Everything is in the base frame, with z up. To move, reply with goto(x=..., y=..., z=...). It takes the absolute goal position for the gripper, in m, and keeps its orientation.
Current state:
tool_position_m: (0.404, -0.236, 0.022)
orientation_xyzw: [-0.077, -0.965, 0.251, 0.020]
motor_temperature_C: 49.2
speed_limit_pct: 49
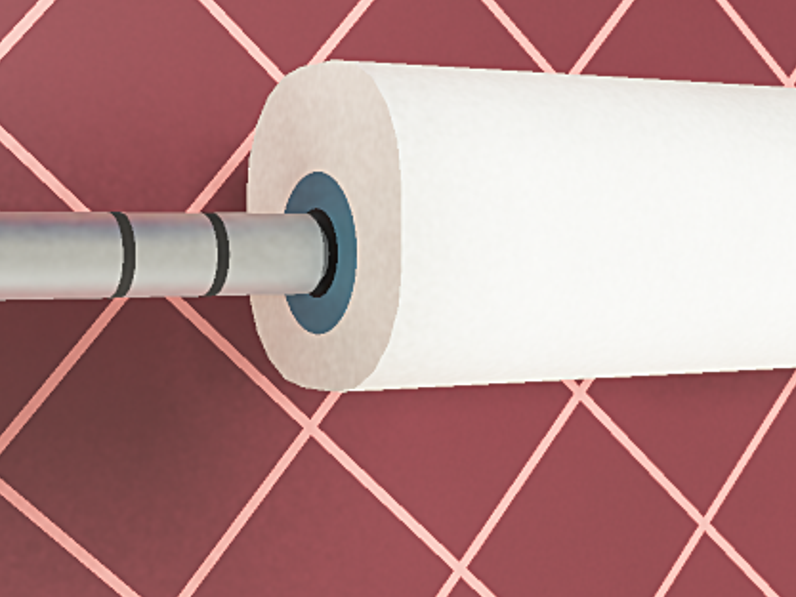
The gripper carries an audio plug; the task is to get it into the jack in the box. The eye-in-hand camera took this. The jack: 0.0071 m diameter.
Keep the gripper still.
goto(x=0.404, y=-0.236, z=0.022)
